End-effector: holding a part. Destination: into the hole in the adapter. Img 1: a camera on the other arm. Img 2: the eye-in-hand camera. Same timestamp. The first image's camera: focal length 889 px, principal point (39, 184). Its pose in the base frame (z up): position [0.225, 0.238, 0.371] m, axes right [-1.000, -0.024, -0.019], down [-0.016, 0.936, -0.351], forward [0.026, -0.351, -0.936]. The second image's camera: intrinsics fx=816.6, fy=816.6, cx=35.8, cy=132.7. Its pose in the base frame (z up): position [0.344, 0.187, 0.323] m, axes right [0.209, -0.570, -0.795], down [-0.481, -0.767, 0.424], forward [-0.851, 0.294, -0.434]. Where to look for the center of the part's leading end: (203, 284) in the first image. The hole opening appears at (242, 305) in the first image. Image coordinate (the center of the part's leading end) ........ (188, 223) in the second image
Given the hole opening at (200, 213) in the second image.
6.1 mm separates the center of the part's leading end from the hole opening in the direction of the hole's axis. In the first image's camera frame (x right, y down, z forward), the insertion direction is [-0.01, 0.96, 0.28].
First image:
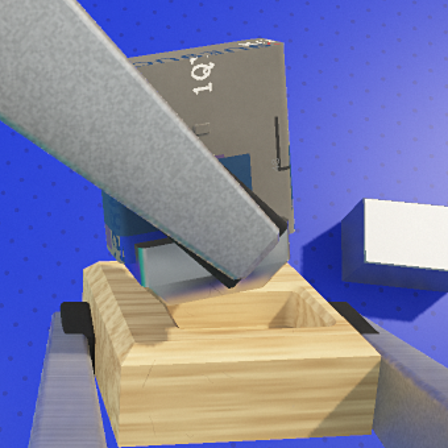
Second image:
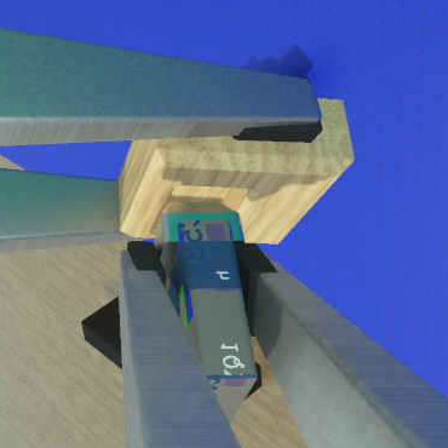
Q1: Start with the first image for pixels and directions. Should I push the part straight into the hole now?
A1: No. Tilt the part's back end 7.6° to the right, pivoting on its leading end. Turn it 4.7° clockwise, as seen from its back end. Shift the part 6.3 mm to the right and 7.5 mm further from the camera. Then push it straight in.
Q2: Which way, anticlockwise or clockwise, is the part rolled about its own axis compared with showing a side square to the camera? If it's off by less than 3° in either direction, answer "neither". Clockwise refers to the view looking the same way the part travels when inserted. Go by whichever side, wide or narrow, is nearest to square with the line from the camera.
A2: Anticlockwise
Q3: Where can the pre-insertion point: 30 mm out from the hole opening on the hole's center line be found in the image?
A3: (256, 126)
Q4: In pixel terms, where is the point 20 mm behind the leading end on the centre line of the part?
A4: (193, 160)
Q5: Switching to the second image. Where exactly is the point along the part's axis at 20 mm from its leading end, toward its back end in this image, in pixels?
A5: (202, 317)
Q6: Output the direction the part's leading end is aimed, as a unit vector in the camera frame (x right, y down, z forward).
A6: [-0.01, -0.80, 0.60]
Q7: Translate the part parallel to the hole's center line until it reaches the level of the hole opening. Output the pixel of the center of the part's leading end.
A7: (186, 195)
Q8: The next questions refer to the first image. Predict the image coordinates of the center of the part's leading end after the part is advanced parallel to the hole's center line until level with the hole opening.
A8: (201, 320)
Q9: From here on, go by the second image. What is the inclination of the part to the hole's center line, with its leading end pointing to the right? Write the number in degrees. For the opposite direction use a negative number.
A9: -3.2
